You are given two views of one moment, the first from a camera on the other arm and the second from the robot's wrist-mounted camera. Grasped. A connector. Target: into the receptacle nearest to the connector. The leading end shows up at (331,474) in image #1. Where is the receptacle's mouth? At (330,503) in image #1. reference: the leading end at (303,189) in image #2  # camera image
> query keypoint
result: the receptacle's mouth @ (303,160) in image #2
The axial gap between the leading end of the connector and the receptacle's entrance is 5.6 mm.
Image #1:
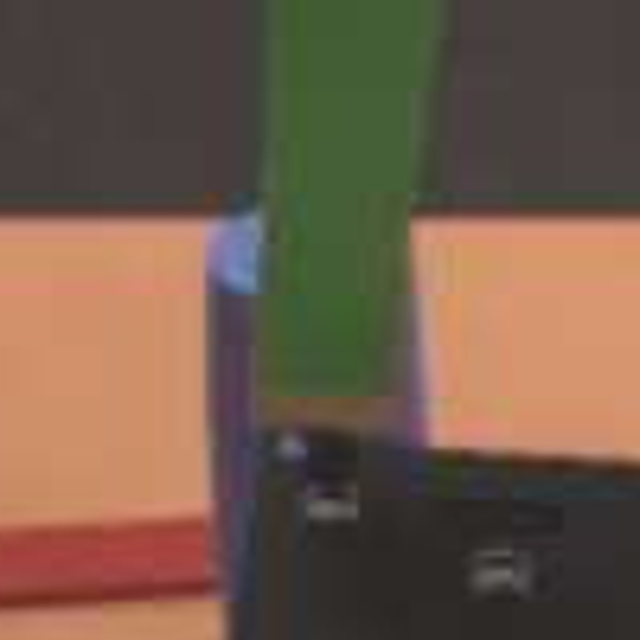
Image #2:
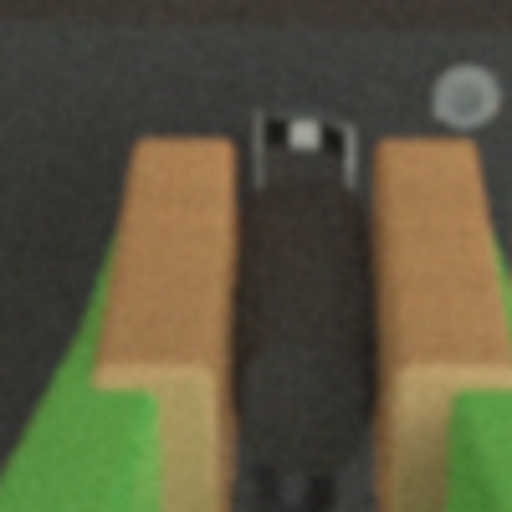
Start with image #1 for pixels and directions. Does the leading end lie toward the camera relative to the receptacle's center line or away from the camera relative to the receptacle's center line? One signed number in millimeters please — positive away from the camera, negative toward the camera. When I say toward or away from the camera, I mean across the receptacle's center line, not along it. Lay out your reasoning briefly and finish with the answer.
Image #1: leading end at (331,474), receptacle at (330,503)
Image #2: leading end at (303,189), receptacle at (303,160)
Let g be the gap along the axis, d the offset away from image #1's camera, and s the offset to the right in image #1
s ≈ 0.0 mm
In image #1 it looks 4.7 mm out along the axis: 0.83 g + 0.56 d = 4.7
In image #2 it looks 0.0 mm across the axis (right is positive): 1.0 d + 0.03 s = 0.0
Solving: g = 5.7 mm, d = 0.0 mm
So: 0.0
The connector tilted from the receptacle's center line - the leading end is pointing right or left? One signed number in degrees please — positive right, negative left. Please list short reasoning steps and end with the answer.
Leading end at (331,474)
10 mm back along its center line: (329,420)
If it were straight, that would be at (333,421)
The difference has a component of 4.6 px left
At about 6.39 px/mm, that's 4.6 / 6.39 = 0.7 mm
Its back end leans asin(0.7 / 10) = 4° that way, so its leading end points right
So: 4
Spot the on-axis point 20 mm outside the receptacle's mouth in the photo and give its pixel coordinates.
(334,397)
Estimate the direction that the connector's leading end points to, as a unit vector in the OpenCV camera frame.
[-0.04, 0.90, 0.44]
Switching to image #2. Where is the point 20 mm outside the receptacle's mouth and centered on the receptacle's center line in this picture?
(303,275)
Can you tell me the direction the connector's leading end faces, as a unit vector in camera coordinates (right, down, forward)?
[0.00, -0.24, 0.97]
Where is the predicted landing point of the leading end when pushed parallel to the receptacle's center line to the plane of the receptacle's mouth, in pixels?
(303,160)
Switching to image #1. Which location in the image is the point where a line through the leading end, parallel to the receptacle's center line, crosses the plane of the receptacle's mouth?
(330,503)
